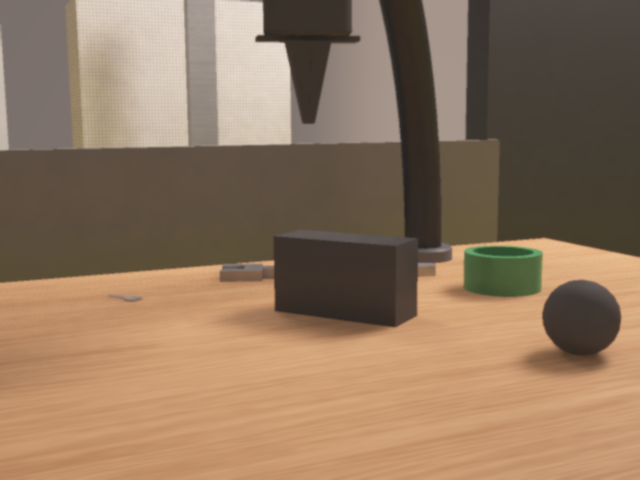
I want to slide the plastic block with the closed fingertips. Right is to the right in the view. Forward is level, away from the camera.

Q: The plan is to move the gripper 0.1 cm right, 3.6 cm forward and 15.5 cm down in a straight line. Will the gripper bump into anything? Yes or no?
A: Yes
